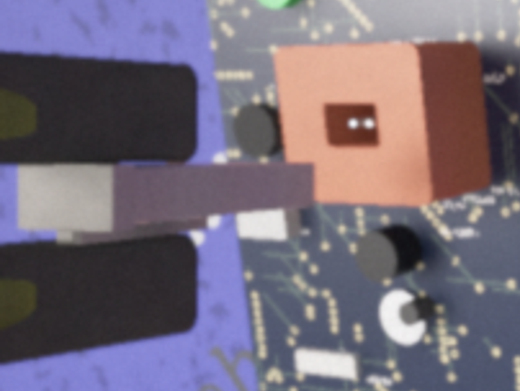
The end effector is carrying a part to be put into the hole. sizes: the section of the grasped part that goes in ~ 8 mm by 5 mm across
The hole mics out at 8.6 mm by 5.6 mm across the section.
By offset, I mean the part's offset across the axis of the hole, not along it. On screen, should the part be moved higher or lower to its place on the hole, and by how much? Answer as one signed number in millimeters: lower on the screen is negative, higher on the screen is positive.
+5.4 mm
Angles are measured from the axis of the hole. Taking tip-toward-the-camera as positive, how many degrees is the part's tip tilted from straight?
-10 degrees
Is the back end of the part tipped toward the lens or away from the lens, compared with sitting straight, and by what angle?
Toward the lens, 10°
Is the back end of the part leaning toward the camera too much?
Yes
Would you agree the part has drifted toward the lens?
Yes
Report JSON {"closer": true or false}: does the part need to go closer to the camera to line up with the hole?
{"closer": false}
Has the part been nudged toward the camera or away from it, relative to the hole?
Toward it
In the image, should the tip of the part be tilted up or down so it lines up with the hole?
up
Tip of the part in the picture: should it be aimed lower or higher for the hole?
higher
